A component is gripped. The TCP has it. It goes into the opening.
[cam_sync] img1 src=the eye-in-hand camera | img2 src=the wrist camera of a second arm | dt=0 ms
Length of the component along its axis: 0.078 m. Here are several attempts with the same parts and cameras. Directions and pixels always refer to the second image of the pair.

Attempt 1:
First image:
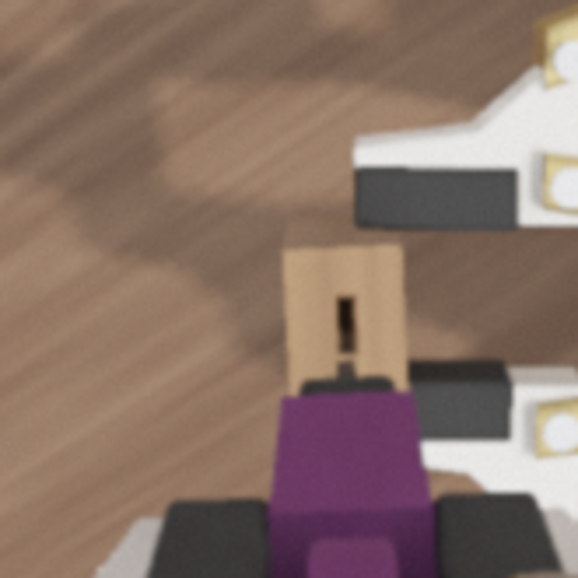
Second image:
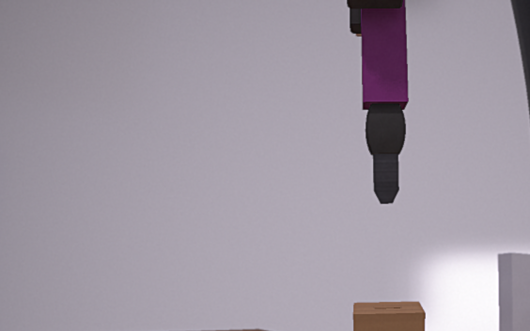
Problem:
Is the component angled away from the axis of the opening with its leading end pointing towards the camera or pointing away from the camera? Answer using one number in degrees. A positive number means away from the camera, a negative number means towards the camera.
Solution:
0
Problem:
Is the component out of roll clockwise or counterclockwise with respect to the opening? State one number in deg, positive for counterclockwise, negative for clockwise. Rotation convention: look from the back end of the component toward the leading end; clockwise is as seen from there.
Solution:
0
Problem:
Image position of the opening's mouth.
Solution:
(387, 307)
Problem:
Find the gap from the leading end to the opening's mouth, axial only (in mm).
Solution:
27

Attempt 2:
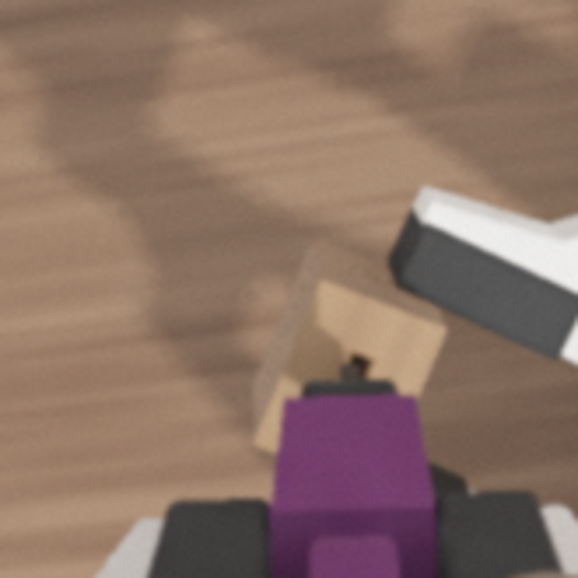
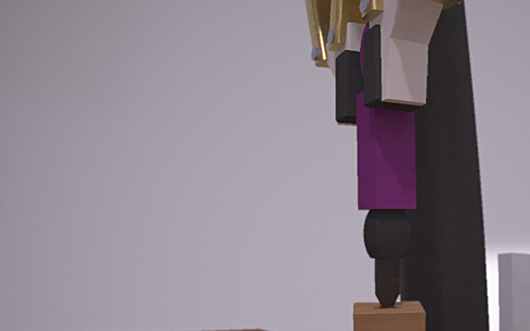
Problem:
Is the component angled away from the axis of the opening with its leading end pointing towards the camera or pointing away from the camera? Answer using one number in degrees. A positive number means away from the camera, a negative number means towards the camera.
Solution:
-3
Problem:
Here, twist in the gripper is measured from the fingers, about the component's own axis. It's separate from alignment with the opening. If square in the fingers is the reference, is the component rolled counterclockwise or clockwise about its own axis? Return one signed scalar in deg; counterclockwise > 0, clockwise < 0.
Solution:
0
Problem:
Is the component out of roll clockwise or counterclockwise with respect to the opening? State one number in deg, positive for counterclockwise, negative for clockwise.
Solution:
24
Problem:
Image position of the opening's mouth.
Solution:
(387, 307)
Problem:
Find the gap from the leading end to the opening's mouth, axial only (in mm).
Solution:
0

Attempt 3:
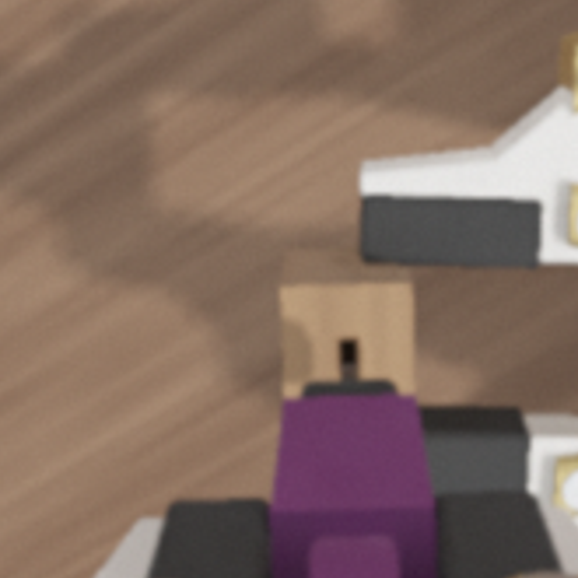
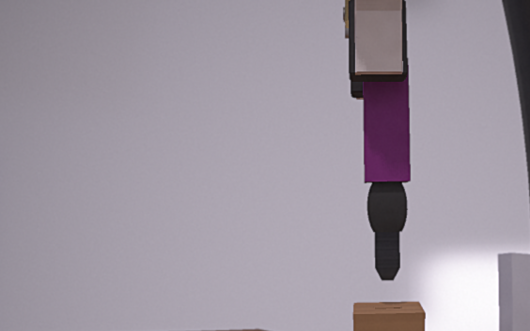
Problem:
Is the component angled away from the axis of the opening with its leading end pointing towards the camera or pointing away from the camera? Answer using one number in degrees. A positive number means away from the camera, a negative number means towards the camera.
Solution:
0
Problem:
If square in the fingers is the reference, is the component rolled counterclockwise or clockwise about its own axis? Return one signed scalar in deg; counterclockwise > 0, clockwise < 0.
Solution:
0
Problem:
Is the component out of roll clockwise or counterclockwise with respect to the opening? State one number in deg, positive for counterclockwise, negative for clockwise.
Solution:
0
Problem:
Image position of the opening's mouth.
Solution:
(387, 307)
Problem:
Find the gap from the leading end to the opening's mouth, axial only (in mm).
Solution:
7
